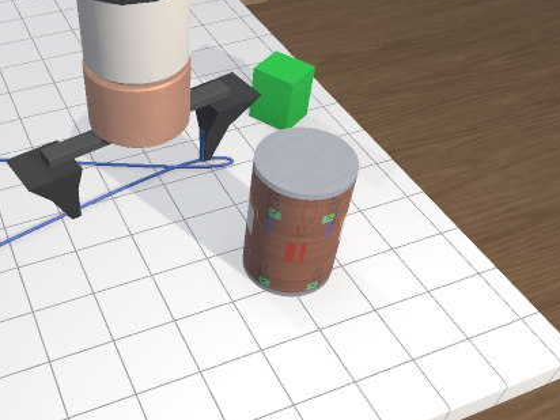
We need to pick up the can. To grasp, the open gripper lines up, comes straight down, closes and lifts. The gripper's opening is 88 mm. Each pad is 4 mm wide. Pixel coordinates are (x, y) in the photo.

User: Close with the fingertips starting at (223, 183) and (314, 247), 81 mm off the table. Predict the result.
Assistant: It slips out as the fingers close.
